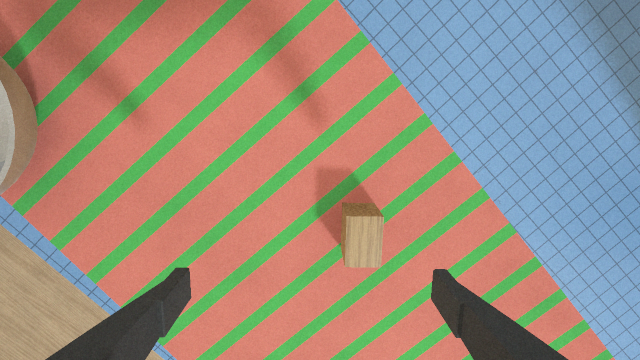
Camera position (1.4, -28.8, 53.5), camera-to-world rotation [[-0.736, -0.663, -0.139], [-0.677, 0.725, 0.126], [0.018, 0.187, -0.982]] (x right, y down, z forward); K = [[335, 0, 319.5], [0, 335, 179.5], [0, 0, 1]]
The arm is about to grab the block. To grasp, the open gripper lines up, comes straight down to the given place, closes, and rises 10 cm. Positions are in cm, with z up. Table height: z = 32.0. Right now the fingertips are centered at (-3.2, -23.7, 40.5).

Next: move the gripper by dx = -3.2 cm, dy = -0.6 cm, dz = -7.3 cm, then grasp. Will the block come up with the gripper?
Yes.

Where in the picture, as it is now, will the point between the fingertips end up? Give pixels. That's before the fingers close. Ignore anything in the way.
(355, 251)

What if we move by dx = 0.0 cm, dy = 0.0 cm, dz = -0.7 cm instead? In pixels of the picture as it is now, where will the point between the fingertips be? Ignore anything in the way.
(312, 276)

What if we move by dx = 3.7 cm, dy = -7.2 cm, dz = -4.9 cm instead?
(353, 98)

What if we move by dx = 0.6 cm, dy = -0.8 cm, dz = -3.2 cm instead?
(314, 235)
